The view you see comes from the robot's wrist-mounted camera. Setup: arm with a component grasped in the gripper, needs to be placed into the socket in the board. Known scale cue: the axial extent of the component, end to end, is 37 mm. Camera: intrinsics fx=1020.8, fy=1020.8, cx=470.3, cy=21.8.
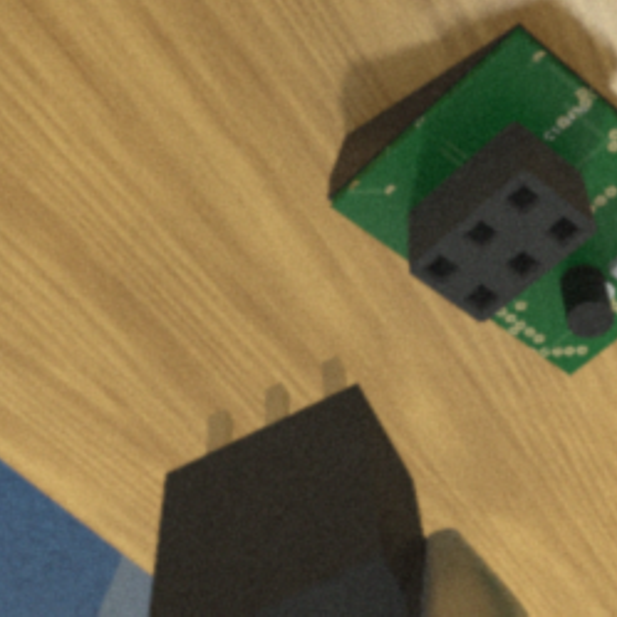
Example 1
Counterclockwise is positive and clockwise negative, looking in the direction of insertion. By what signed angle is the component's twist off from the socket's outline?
-24°
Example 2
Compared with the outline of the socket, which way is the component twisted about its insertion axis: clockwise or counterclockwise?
It's twisted clockwise.
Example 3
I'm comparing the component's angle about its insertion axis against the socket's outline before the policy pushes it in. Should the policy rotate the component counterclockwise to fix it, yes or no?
Yes.
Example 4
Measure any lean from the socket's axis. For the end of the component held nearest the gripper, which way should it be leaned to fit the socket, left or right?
left
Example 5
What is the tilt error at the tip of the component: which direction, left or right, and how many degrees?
Left, 7°
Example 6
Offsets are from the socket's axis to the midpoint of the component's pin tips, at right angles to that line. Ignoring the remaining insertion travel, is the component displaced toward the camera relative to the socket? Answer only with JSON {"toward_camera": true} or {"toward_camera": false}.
{"toward_camera": false}
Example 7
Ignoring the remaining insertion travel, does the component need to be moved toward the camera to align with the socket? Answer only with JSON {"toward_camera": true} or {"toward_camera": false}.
{"toward_camera": true}
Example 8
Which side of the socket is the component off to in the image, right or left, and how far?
Left, 28.6 mm
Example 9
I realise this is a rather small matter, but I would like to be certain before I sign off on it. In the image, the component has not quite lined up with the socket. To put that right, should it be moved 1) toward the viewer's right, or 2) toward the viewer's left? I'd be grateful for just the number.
1
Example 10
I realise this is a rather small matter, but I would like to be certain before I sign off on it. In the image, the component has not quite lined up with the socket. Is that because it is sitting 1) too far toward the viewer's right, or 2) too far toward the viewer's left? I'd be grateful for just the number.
2
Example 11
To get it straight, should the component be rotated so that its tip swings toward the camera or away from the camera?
Toward the camera
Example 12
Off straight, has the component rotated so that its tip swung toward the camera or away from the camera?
Away from the camera
